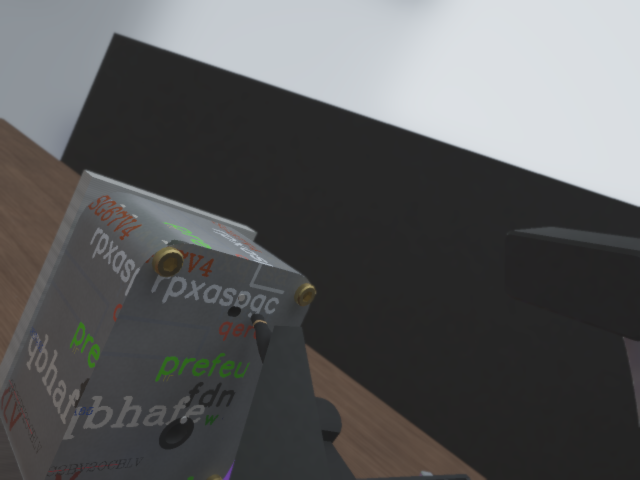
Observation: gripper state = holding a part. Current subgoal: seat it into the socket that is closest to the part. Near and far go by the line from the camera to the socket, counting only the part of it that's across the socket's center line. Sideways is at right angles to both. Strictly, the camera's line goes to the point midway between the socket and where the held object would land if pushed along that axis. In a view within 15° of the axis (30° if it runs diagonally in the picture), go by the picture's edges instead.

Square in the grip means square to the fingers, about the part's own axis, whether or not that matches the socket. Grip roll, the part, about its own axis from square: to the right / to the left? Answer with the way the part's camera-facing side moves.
Right
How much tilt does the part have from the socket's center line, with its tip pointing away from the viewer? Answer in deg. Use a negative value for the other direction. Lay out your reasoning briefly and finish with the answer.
Tip at (256, 317)
10 mm back along its center line: (267, 340)
If it were straight, that would be at (277, 335)
The difference has a component of 3.6 px toward the viewer
At about 2.4 px/mm, that's 3.6 / 2.4 = 1.5 mm
Its tail end leans asin(1.5 / 10) = 9° that way, so its tip points away from the viewer
Answer: 9
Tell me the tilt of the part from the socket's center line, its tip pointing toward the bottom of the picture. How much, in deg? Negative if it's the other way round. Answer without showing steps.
-16
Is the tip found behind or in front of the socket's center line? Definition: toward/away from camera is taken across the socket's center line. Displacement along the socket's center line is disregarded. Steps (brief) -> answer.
Tip at (256, 317), socket at (234, 311)
Gap along the axis ≈ 0.7 mm
Pushed straight in, it lands at (255, 316)
Its miss has a component of 18.9 px away from the viewer
Scale that way ≈ 2.51 px/mm
Offset = 18.9 / 2.51 = 7.5 mm
Answer: Behind
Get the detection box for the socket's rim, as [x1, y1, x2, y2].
[227, 306, 241, 317]
